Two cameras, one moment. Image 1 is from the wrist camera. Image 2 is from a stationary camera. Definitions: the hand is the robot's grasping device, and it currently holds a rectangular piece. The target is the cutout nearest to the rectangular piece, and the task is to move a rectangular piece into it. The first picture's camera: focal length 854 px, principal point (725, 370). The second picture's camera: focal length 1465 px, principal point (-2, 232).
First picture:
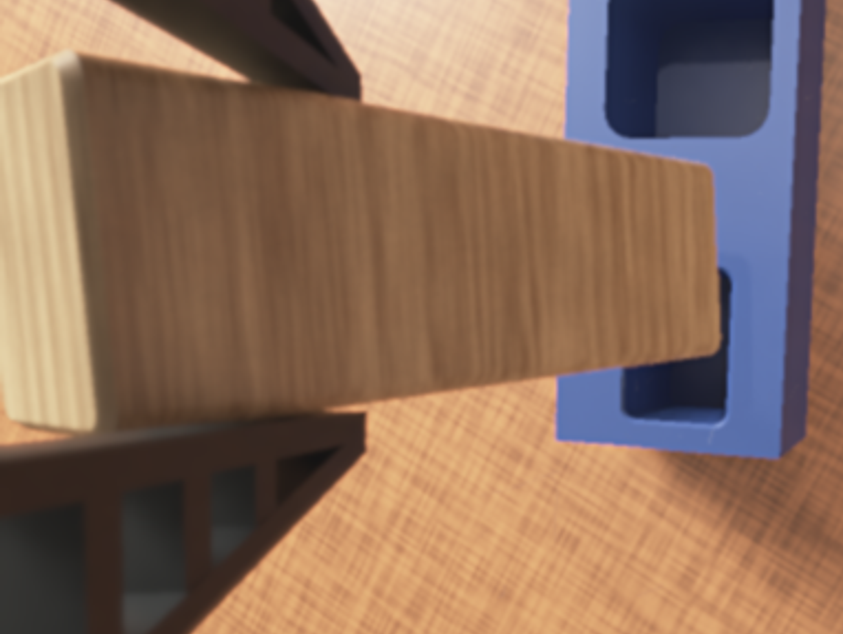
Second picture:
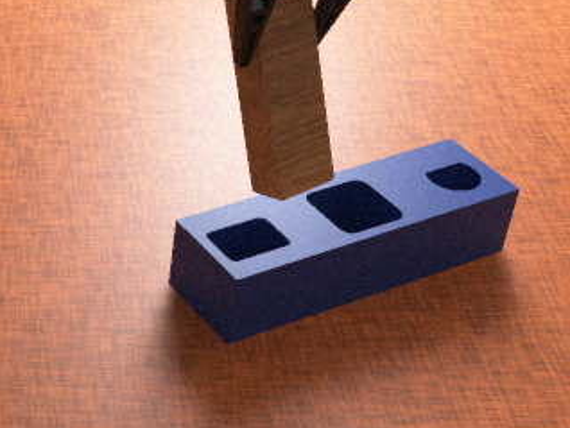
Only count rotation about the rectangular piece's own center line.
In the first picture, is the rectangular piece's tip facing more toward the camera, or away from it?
Away
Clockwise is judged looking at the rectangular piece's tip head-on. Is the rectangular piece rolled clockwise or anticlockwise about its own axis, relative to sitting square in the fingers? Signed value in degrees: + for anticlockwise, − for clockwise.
+2
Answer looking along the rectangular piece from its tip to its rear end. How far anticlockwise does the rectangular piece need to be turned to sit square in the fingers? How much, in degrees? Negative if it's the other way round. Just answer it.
-2
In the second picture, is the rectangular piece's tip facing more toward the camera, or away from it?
Away
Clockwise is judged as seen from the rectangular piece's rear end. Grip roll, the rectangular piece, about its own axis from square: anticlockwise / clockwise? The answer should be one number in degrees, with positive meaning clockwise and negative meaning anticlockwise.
+2
